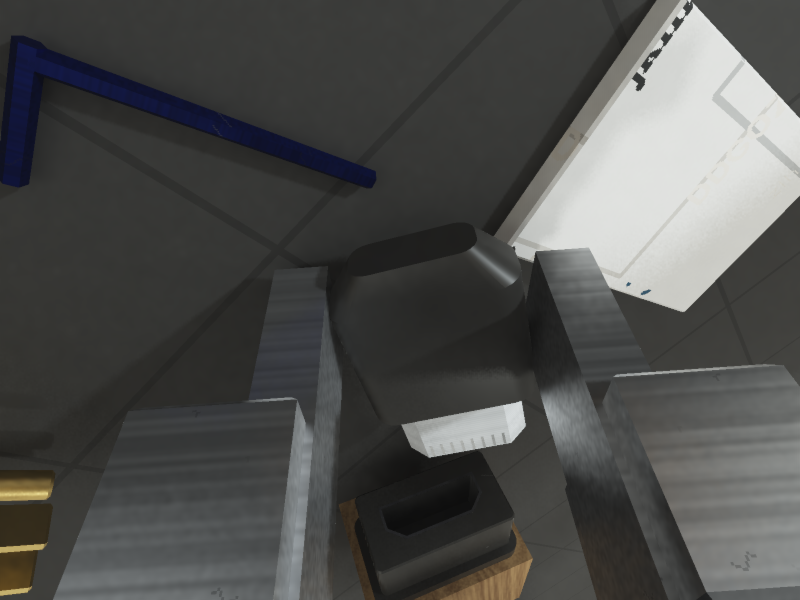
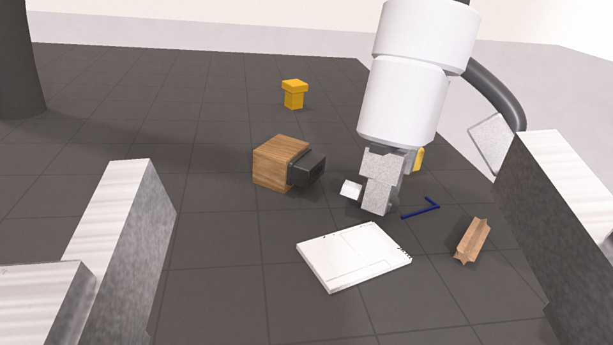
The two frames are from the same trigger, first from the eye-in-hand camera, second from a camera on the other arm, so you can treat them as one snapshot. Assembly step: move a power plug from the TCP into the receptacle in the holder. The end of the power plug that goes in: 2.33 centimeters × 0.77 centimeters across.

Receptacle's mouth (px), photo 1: [433, 506]
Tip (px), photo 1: [467, 434]
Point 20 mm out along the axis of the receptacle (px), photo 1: [431, 465]
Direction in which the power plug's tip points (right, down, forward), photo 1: [0.26, 0.74, 0.62]
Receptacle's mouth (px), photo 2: [317, 172]
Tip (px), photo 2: [343, 186]
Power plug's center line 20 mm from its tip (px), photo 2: [366, 194]
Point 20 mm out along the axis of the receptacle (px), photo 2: [338, 179]
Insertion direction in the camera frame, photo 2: [-0.89, -0.30, 0.35]
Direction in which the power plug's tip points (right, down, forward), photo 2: [-0.93, -0.34, 0.14]
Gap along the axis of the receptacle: 27.9 mm
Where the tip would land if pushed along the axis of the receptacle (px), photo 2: [313, 175]
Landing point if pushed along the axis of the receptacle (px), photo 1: [463, 495]

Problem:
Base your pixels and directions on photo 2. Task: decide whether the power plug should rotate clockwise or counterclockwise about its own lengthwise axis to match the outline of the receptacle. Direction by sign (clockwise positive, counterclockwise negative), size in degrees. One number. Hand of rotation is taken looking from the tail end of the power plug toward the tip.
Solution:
-18

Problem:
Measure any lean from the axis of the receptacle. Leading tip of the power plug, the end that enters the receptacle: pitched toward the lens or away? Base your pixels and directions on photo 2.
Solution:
Toward the lens

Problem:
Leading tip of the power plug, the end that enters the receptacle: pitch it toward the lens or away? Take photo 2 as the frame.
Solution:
Away

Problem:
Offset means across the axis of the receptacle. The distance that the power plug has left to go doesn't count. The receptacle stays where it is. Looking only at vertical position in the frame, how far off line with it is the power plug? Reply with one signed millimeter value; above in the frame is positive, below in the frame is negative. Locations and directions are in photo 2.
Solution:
-4.0 mm

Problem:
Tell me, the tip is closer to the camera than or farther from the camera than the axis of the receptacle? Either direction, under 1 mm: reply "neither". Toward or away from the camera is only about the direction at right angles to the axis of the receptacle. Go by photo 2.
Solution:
Closer

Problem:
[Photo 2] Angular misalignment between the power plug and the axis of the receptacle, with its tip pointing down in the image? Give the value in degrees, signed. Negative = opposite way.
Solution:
-1

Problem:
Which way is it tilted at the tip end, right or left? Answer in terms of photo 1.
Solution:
right

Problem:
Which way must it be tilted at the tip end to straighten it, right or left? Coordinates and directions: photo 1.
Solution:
left
